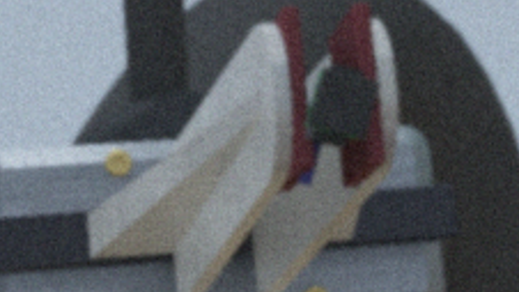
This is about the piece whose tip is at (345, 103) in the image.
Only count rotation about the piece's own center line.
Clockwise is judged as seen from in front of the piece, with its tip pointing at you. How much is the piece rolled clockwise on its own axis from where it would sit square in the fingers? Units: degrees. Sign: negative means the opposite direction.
19
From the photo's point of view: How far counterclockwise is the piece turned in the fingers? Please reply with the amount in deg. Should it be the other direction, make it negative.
-19
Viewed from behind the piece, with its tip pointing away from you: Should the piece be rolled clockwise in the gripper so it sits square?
yes
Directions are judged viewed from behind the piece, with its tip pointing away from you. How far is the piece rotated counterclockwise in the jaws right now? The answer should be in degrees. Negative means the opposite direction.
19
